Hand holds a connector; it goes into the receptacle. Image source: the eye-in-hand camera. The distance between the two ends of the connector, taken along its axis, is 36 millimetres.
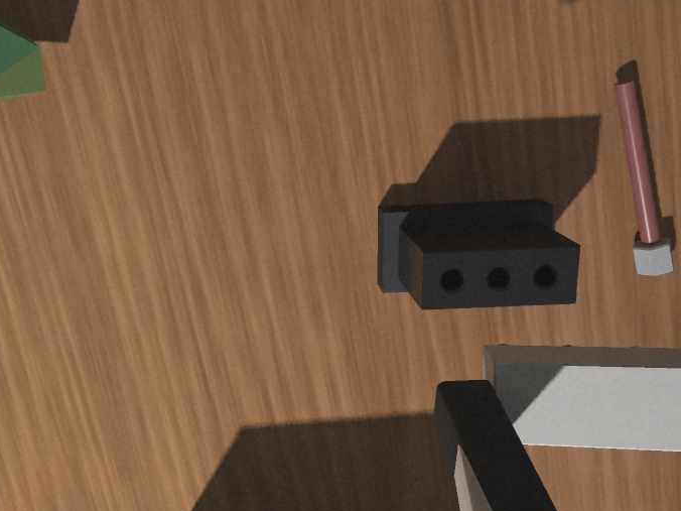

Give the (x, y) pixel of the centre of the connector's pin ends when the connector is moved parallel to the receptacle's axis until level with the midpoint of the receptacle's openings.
(483, 279)

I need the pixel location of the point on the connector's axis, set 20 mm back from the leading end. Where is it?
(595, 381)

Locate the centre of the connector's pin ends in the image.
(568, 356)

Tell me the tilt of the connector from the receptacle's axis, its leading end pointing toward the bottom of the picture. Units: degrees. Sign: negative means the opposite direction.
10

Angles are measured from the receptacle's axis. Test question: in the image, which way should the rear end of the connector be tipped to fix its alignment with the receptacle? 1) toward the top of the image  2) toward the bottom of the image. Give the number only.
2

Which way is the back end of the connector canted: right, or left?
It's canted left.

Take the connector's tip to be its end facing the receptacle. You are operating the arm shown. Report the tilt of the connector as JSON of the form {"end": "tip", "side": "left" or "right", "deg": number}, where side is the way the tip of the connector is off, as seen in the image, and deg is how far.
{"end": "tip", "side": "right", "deg": 12}

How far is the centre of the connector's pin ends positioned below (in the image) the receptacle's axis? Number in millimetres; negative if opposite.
0.3

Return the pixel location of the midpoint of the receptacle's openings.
(500, 278)
